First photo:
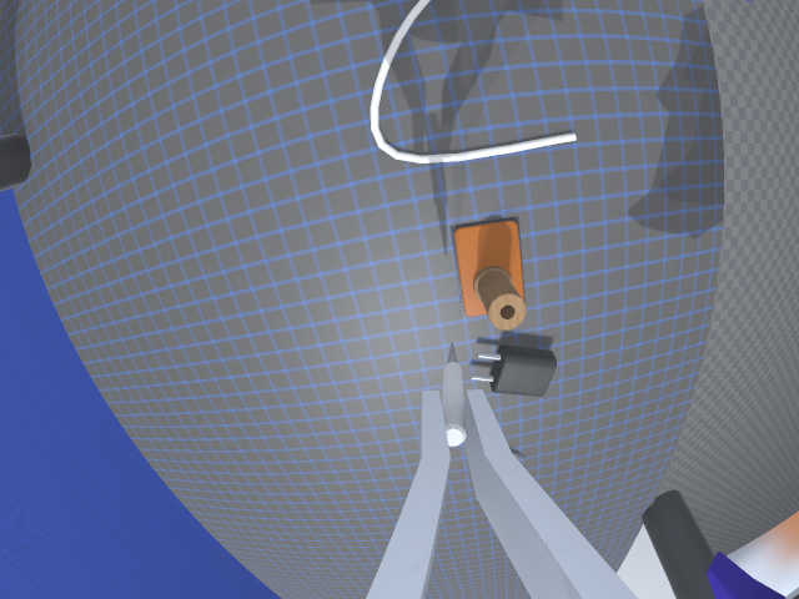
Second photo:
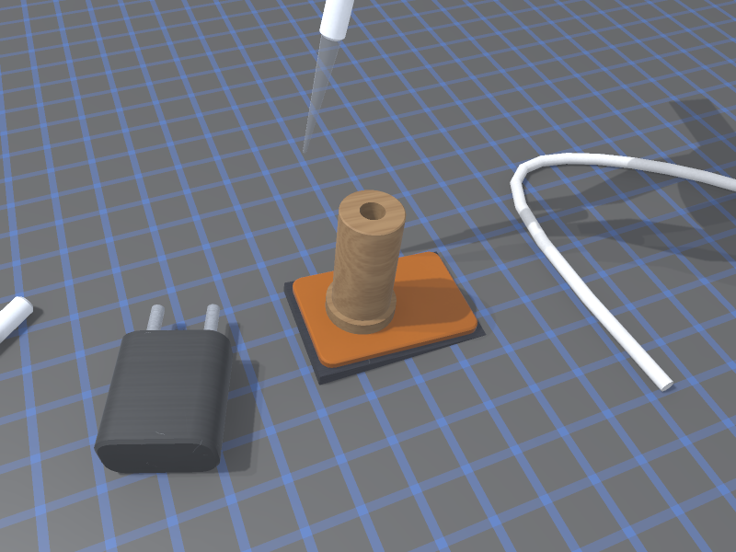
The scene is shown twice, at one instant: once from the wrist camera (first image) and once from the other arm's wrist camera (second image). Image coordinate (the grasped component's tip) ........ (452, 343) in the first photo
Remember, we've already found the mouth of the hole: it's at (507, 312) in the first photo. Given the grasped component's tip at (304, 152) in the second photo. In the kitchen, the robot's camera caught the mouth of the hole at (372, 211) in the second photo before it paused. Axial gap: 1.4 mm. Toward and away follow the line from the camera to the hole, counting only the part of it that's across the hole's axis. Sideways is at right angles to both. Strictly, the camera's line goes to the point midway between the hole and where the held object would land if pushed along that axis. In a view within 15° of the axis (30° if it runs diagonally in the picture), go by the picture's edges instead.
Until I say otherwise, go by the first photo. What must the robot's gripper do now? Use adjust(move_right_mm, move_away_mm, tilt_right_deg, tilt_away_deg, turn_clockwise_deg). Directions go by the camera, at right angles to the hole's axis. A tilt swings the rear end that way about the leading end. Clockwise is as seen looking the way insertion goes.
adjust(33.1, -5.8, 0, 12, 0)
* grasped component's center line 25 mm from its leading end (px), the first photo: (452, 358)
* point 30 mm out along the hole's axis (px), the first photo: (521, 337)
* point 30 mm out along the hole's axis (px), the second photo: (383, 129)
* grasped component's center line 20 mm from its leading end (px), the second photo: (317, 97)
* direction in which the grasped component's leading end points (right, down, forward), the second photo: [-0.26, 0.73, 0.63]
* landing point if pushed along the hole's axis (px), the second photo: (304, 155)
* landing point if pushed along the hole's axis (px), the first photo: (451, 342)
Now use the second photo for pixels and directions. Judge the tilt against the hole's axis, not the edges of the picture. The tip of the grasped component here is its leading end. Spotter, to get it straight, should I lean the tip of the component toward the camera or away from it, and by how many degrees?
Away from the camera, 6.6°
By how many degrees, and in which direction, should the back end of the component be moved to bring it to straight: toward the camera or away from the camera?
6.6°, toward the camera
